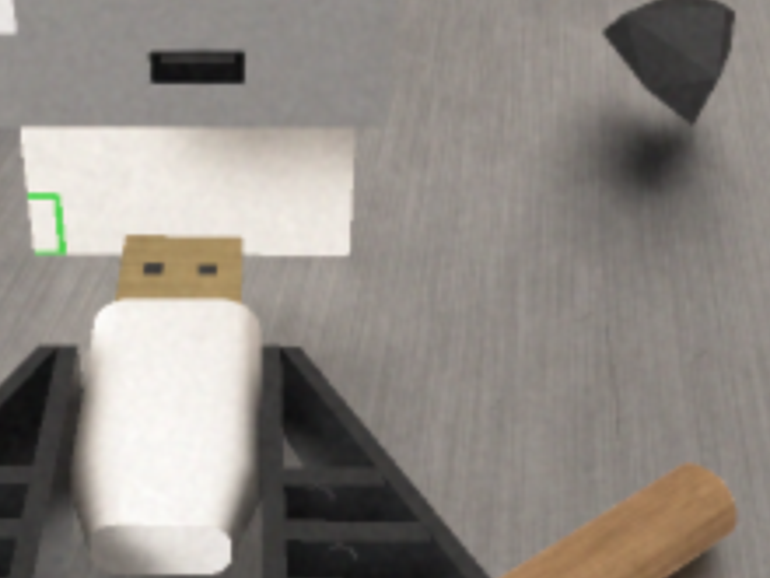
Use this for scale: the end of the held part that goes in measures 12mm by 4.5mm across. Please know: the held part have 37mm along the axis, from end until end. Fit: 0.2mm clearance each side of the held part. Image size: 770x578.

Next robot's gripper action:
It's lined up and straight, so push it straight in.

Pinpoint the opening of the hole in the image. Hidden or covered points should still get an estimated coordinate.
x=197, y=67

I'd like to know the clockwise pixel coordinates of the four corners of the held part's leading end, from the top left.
x=124, y=233, x=242, y=234, x=242, y=269, x=126, y=268

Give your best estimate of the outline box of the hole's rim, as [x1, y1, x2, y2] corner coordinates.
[149, 50, 245, 83]

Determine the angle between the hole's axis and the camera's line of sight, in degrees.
30°

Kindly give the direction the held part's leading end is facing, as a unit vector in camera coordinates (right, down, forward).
[0.01, -0.53, 0.85]

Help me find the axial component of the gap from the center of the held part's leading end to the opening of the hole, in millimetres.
38.4 mm

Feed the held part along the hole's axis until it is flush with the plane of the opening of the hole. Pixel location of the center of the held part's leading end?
x=198, y=67
